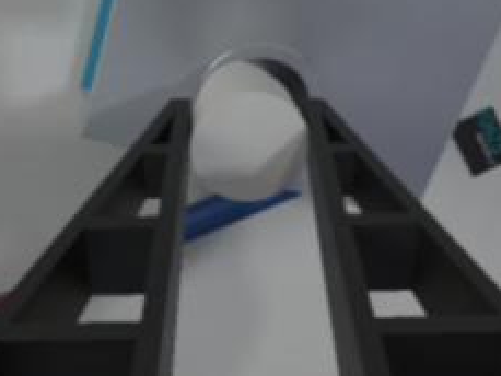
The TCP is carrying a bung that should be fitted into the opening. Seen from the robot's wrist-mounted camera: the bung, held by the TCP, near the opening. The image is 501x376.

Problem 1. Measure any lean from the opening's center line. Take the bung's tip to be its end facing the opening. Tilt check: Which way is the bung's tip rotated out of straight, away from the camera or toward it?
The tip is rotated 4° away from the camera.

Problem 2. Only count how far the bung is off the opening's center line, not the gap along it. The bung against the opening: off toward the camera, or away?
toward the camera

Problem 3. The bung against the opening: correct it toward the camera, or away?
away

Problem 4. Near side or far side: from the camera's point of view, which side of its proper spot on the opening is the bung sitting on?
Near side

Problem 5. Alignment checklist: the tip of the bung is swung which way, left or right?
left

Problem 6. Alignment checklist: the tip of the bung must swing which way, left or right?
right

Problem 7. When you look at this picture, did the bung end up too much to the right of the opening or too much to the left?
left

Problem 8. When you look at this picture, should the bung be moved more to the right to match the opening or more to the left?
right
